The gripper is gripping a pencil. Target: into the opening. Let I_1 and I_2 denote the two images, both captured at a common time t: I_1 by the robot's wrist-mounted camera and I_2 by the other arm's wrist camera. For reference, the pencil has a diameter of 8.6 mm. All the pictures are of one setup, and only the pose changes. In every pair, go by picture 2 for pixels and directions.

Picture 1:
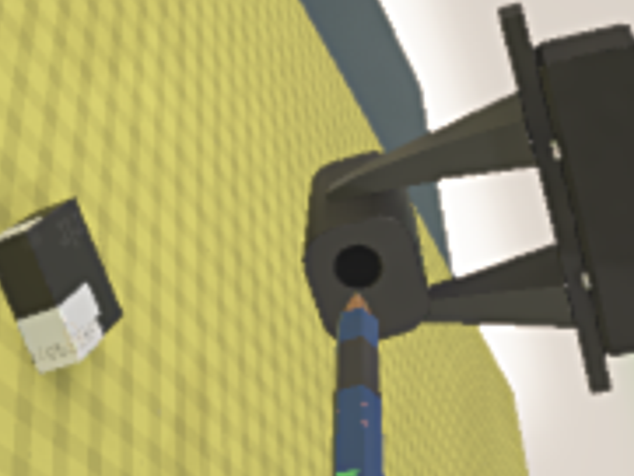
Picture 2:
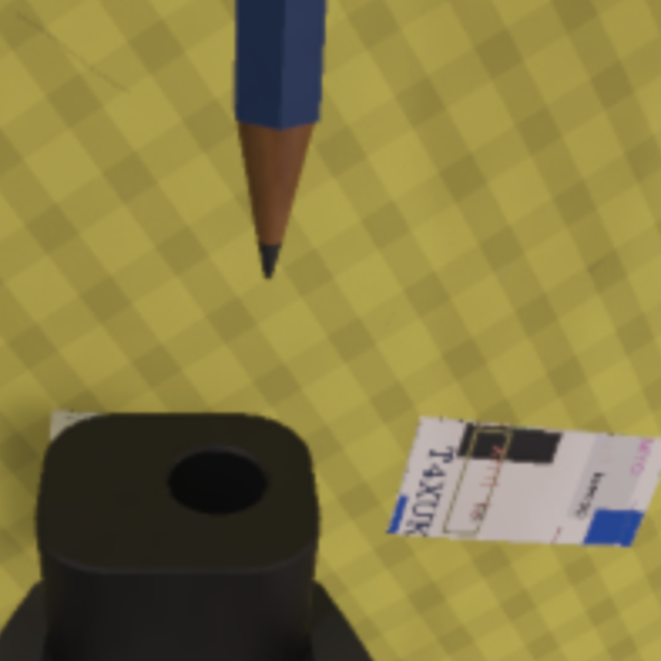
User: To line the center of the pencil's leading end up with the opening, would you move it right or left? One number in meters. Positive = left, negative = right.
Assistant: +0.0044
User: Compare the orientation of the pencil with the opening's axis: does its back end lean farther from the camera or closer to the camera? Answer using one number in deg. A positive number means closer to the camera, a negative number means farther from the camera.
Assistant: 0
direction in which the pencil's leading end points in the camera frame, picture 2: [0.00, 0.84, 0.54]

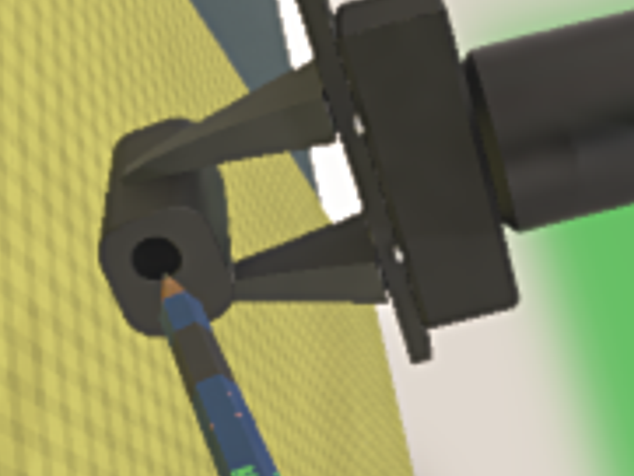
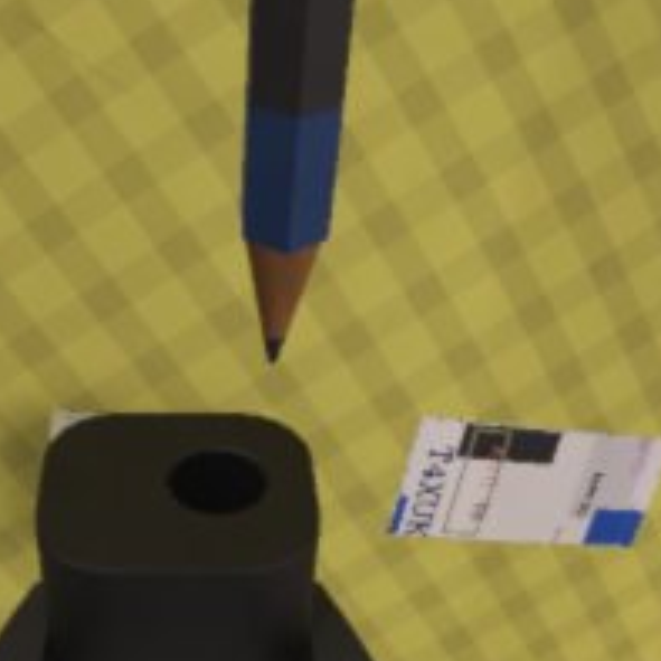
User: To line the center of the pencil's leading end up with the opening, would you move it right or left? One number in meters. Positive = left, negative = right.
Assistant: +0.0051
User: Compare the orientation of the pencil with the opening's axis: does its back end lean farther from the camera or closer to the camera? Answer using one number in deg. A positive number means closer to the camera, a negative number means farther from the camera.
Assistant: +11
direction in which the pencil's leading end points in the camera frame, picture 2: [0.00, 0.72, 0.69]

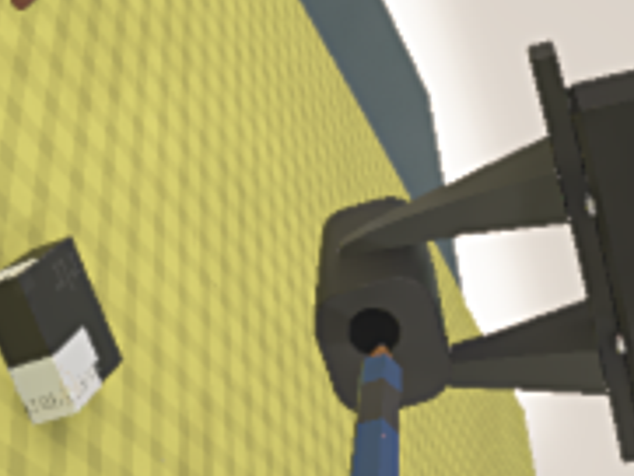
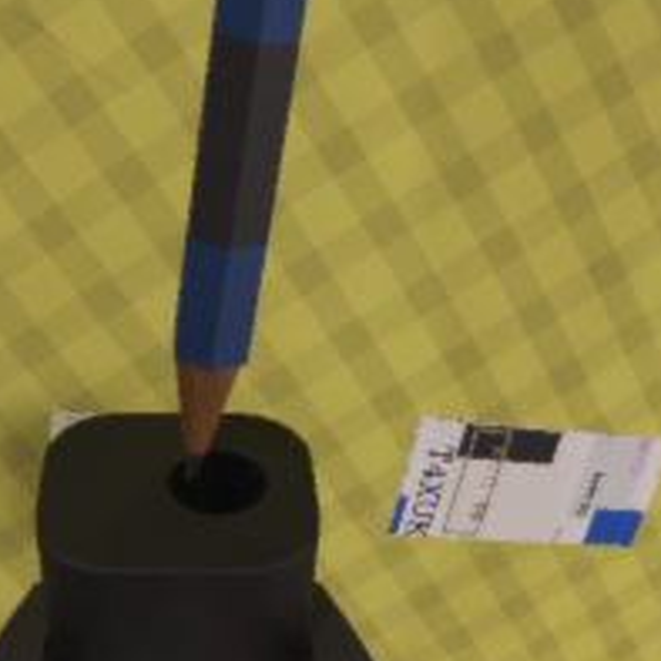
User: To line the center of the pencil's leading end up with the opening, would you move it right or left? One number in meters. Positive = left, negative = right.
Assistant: -0.0029
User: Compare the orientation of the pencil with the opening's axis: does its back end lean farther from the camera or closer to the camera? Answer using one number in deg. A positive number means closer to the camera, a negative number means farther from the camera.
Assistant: -1
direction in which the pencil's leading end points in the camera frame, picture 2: [-0.11, 0.84, 0.54]

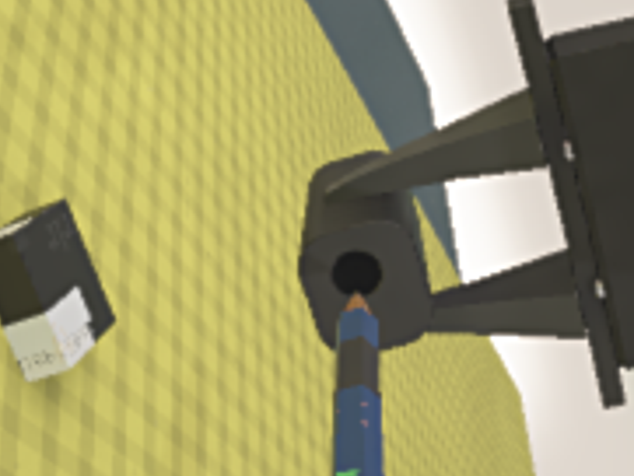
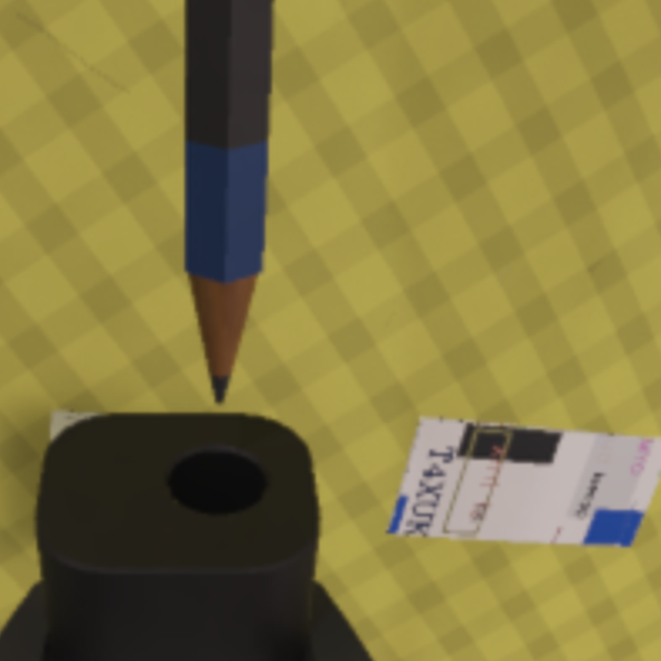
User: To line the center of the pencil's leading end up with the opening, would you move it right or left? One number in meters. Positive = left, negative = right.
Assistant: 0.0000
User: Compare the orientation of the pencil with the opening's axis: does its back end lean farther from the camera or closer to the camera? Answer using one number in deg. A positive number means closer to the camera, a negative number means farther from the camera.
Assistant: 0
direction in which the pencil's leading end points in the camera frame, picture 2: [0.00, 0.84, 0.55]

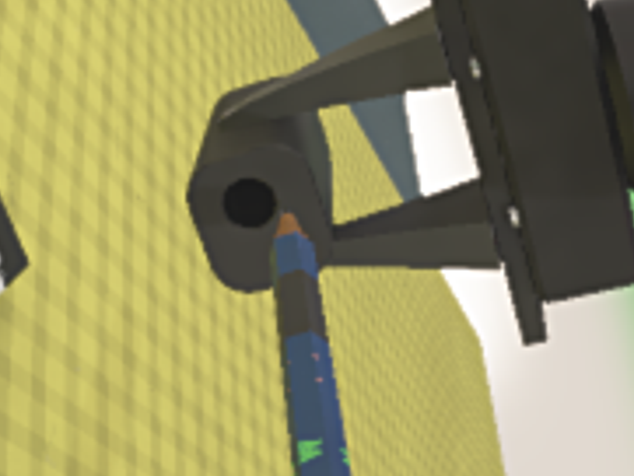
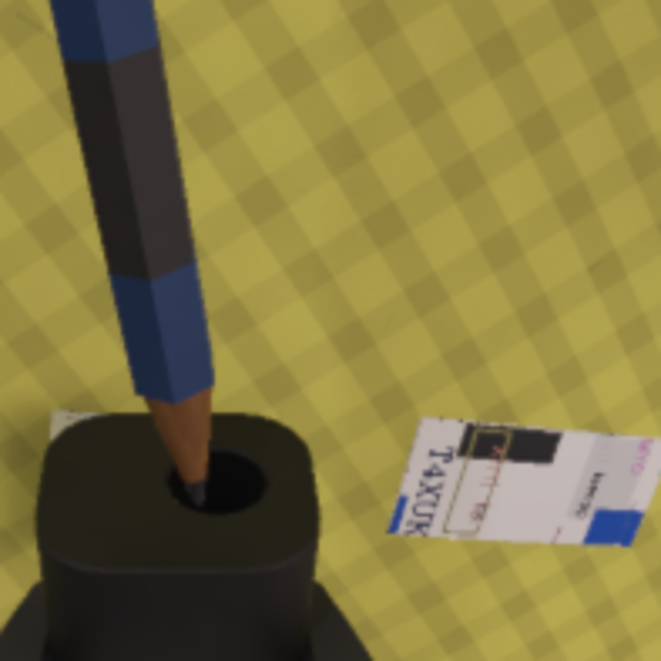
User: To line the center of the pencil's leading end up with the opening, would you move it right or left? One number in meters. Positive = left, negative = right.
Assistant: -0.0018
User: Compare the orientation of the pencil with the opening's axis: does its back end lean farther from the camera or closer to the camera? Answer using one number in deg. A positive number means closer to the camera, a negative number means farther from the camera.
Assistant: +3
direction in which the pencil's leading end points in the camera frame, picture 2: [0.15, 0.80, 0.58]
